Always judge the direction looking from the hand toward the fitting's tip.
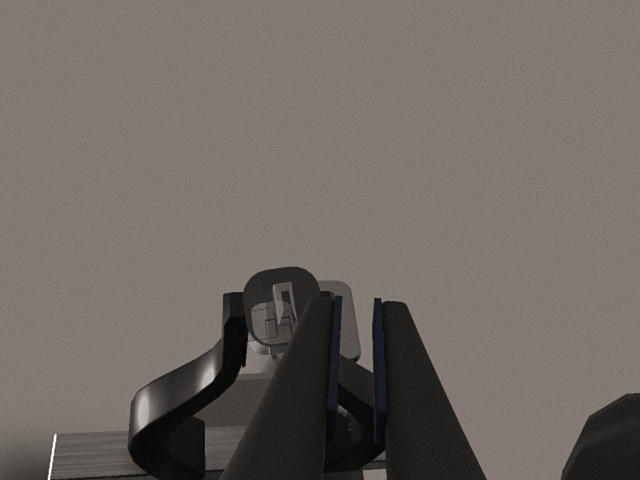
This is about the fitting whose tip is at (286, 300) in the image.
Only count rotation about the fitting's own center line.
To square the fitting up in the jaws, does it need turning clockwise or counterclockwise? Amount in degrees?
Counterclockwise, 7 degrees

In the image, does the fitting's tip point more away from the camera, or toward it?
Toward
